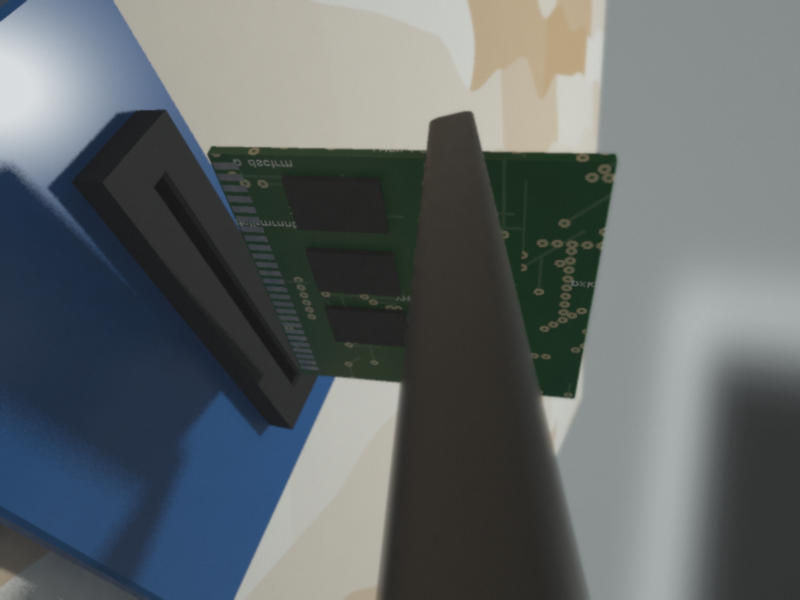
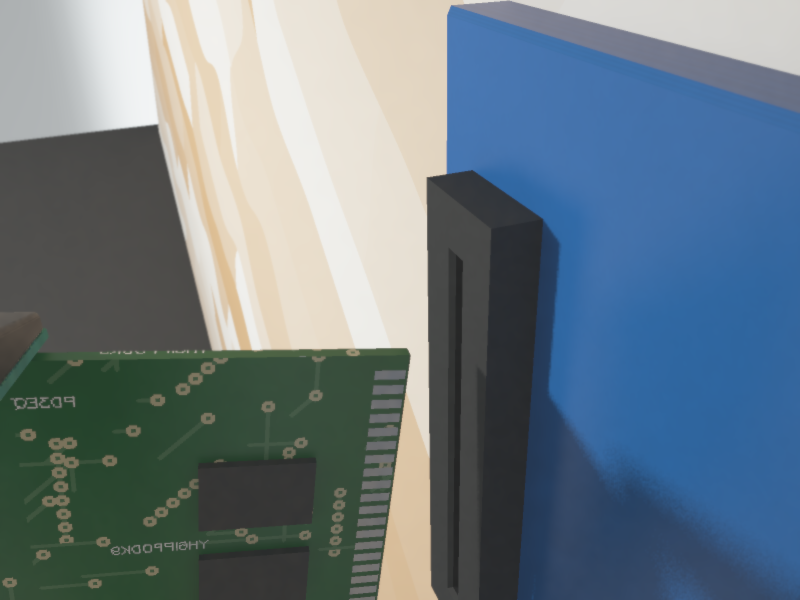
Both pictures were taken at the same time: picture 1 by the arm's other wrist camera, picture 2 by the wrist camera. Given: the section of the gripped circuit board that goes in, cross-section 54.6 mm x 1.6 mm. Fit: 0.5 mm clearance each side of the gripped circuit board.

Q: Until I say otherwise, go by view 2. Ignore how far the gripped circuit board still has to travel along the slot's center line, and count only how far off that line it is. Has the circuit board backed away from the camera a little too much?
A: Yes
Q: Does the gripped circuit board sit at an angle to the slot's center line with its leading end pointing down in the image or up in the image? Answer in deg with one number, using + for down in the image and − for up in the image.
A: 12
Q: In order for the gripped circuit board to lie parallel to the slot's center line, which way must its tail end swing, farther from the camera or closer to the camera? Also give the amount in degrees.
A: Closer, 1 deg
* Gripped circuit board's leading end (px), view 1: (264, 281)
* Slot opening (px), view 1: (240, 297)
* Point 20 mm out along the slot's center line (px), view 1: (334, 308)
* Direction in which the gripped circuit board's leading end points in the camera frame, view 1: [-0.98, -0.06, 0.20]
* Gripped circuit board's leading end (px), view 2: (385, 531)
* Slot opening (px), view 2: (453, 449)
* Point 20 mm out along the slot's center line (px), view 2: (306, 491)
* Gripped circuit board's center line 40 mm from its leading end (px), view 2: (51, 557)
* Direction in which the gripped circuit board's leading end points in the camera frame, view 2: [0.97, 0.00, 0.25]
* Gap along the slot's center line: 11 mm
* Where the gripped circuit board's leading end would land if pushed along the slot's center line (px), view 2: (460, 508)
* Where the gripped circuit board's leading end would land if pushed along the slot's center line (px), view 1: (213, 276)
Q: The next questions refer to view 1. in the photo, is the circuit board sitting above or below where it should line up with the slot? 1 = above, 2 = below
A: 1
